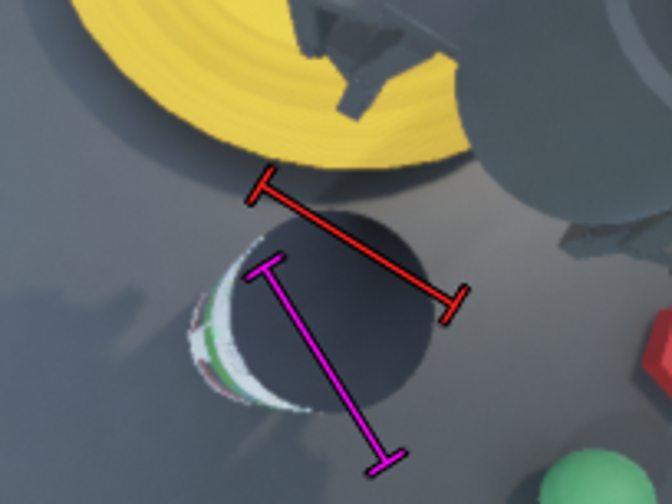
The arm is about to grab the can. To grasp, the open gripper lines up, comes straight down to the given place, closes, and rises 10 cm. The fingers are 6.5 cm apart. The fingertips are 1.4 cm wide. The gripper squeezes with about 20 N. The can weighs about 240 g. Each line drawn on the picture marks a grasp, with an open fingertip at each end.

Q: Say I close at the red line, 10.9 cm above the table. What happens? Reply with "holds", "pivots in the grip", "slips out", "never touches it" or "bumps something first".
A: slips out
